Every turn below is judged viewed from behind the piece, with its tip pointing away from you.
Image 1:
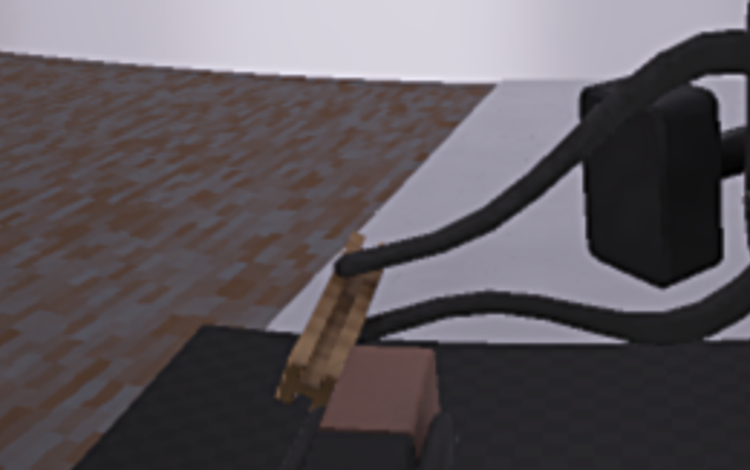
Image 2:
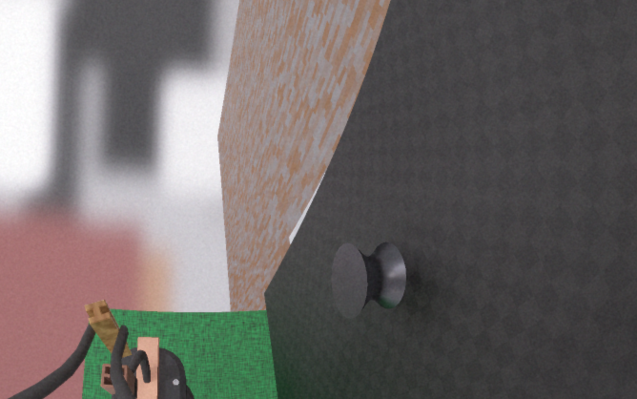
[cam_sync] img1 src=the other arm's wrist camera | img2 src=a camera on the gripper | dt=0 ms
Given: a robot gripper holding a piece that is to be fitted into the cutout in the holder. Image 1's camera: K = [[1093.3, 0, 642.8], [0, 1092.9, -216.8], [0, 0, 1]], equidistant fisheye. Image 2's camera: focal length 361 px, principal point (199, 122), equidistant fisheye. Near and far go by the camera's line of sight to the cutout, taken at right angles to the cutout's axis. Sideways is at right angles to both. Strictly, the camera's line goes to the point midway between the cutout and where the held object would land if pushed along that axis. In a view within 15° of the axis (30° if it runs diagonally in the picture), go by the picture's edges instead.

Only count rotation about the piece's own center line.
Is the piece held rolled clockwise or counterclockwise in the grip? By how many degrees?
counterclockwise, 23°
